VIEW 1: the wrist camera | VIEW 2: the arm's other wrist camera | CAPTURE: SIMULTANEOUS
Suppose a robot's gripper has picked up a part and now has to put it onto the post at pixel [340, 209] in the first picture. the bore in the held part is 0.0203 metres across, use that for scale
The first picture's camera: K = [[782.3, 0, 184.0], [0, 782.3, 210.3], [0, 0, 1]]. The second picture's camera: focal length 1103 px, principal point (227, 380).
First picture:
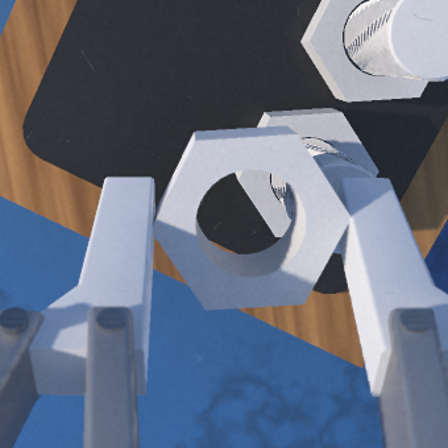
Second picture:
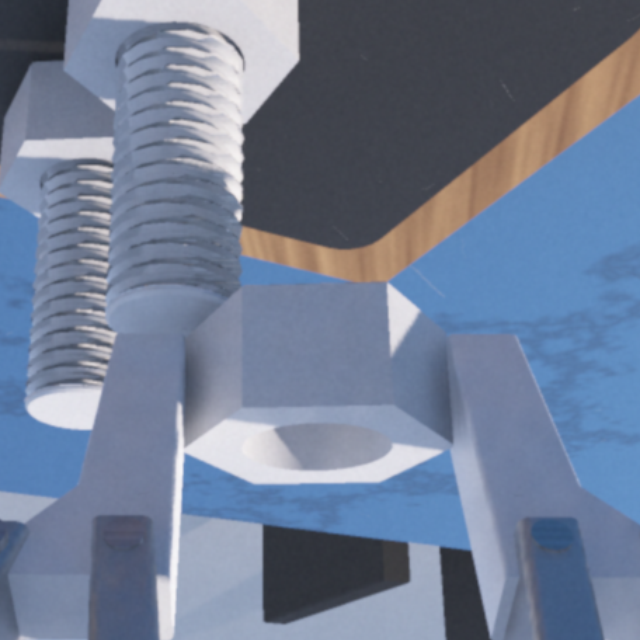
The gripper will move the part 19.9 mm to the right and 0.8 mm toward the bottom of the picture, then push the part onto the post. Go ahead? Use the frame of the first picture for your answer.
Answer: Yes. It's already straight, so go ahead.
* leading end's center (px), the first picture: (244, 206)
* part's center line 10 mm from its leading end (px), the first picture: (247, 216)
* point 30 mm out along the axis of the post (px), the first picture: (373, 243)
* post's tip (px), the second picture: (173, 323)
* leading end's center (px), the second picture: (314, 334)
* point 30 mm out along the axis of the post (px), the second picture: (167, 530)
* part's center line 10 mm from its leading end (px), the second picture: (315, 400)
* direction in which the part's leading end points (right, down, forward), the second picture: [0.01, -0.93, 0.38]
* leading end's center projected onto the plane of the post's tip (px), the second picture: (313, 325)
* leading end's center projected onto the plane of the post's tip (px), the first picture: (244, 205)
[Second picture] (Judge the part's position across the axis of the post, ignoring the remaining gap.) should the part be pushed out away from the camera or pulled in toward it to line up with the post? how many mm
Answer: pulled in toward the camera, 0.9 mm
